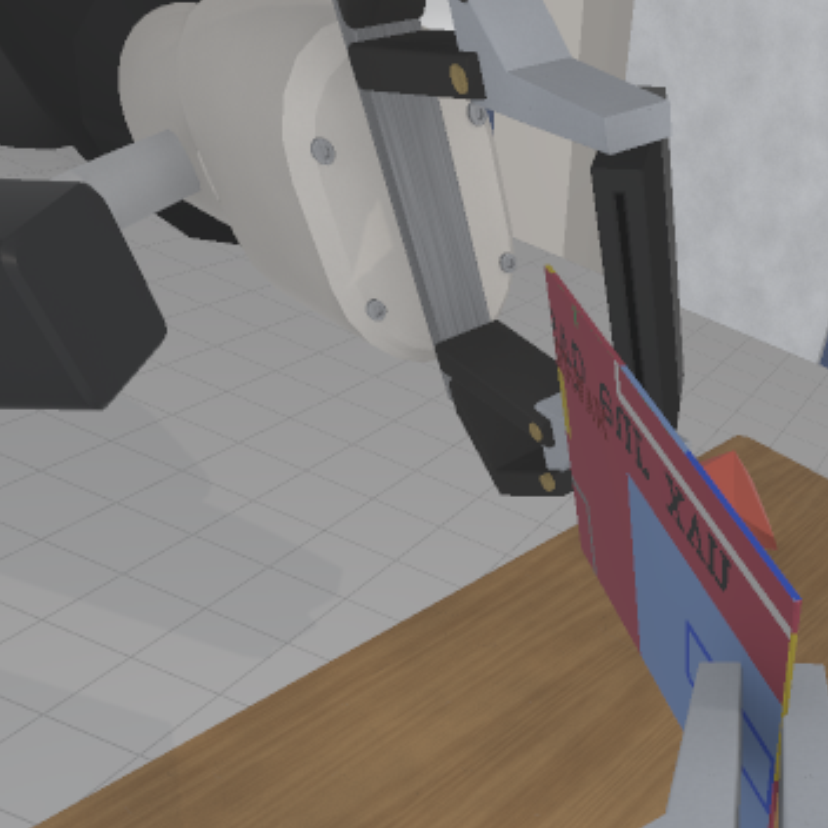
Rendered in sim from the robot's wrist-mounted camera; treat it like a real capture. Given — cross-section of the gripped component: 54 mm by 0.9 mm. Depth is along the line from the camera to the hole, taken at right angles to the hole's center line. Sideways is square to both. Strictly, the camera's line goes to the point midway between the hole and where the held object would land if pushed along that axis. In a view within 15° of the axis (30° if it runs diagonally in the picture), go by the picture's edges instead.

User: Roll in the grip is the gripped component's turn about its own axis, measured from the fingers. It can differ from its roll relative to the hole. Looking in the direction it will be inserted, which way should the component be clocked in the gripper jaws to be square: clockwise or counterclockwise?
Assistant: Counterclockwise
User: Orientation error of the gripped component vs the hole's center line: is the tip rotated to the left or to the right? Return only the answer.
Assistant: Left
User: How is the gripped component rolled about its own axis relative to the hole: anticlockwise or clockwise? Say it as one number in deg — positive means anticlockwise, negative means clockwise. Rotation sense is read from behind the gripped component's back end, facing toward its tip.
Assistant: -3
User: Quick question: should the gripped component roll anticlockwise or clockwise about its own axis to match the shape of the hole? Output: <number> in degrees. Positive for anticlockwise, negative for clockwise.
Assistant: 3
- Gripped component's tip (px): [567, 425]
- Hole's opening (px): [635, 349]
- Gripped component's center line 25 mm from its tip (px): [614, 501]
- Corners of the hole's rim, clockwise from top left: [615, 200], [623, 200], [651, 465], [644, 465]
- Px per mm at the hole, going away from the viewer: 4.7
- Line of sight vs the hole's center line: 27°
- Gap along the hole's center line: 30.1 mm
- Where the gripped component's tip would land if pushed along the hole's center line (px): [589, 346]
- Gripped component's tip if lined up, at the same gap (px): [618, 428]
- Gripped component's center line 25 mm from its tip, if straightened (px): [544, 506]
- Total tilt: 27°
